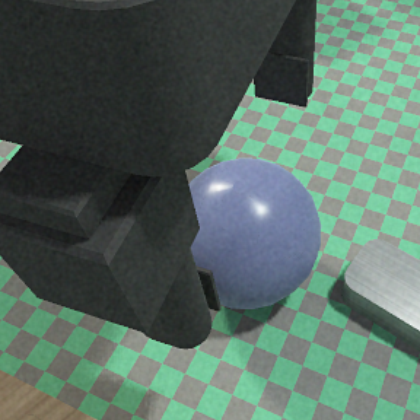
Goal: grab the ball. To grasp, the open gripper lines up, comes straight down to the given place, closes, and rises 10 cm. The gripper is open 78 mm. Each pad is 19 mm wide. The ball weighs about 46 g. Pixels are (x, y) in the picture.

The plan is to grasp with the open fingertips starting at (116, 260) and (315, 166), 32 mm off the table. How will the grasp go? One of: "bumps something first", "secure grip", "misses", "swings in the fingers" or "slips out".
secure grip
